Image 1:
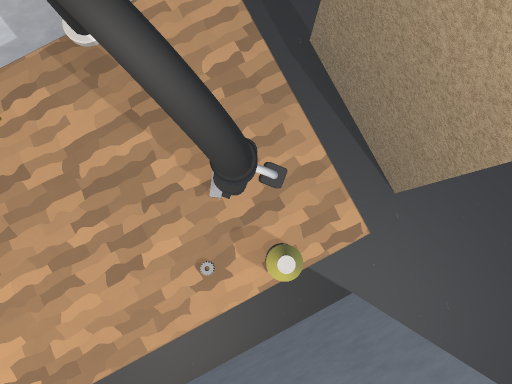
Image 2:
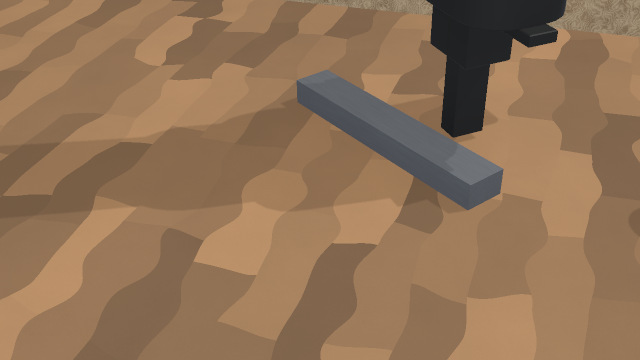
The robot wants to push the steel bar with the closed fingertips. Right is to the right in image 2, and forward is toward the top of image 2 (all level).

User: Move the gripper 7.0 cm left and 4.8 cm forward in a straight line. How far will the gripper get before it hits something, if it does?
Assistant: About 4.6 cm
